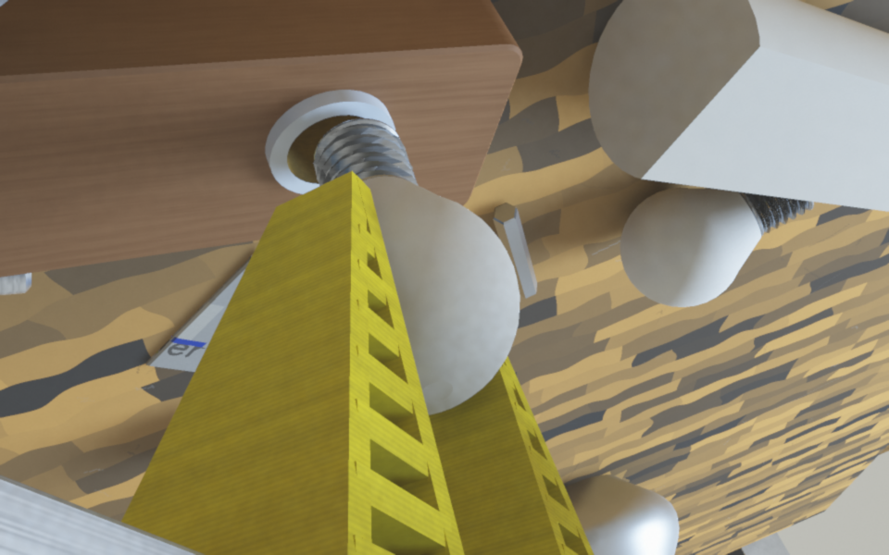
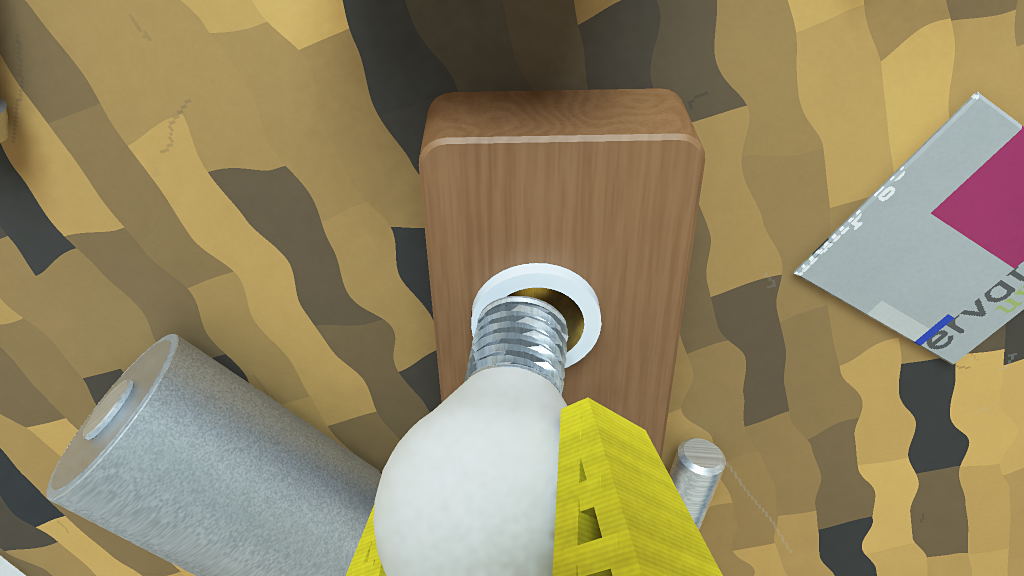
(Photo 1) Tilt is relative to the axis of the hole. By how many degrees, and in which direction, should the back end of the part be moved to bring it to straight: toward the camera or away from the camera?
10°, away from the camera
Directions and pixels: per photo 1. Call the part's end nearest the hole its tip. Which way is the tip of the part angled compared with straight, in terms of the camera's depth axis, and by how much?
Away from the camera, 10°
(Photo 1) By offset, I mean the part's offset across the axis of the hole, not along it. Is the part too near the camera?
Yes
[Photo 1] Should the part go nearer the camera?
No
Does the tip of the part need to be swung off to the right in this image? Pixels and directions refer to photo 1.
No.
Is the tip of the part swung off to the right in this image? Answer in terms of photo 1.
Yes.
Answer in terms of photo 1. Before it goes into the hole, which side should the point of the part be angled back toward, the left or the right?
It should be angled back toward the left.
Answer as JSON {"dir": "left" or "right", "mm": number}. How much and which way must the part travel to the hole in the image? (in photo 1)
{"dir": "left", "mm": 3}
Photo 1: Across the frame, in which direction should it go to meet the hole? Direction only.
left
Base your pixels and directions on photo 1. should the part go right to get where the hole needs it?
no
